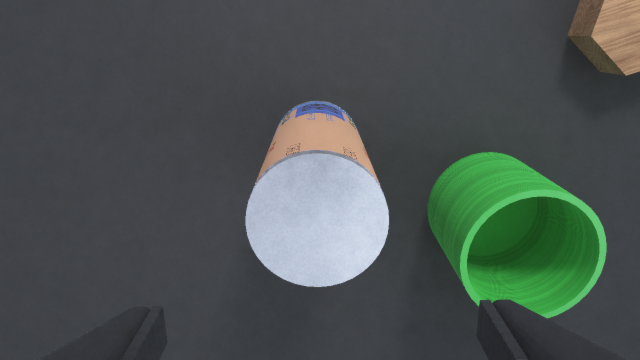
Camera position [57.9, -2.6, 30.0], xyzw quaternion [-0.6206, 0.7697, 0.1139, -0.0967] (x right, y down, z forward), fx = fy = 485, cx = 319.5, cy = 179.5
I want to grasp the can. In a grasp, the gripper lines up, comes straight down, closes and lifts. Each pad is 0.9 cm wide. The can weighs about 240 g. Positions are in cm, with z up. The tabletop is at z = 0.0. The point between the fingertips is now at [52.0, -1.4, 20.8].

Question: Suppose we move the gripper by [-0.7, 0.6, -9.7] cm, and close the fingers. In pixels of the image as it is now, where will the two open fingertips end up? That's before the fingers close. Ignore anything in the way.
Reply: [227, 206] and [391, 202]

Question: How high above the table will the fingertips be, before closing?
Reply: 11.2 cm

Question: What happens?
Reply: It's held firmly, and lifts cleanly.
